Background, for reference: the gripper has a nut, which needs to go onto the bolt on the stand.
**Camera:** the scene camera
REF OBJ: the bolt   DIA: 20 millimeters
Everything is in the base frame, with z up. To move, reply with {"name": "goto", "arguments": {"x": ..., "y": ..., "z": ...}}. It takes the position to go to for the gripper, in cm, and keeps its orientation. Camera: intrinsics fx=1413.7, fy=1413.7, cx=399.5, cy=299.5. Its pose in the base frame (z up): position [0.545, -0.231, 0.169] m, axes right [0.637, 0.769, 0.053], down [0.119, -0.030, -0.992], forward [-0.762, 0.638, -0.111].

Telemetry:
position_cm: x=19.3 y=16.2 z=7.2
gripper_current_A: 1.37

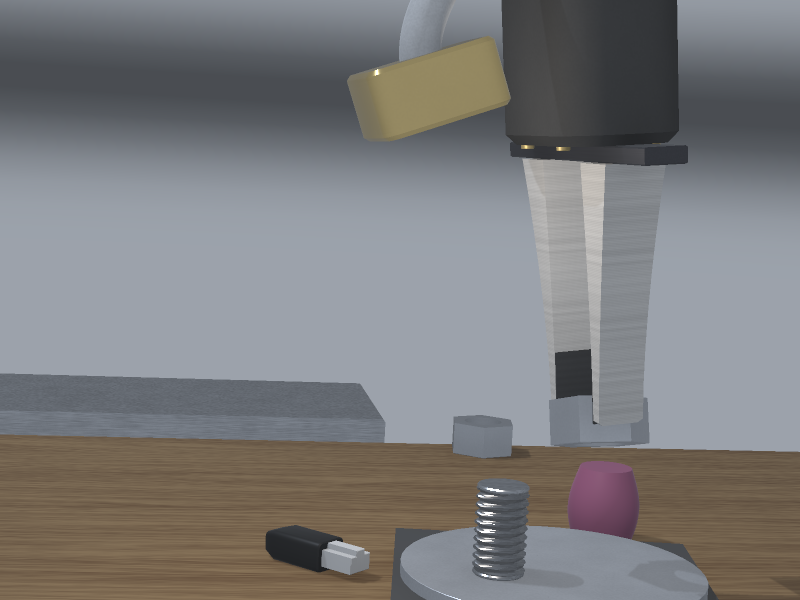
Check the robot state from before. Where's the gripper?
x=19.3 y=16.2 z=7.2
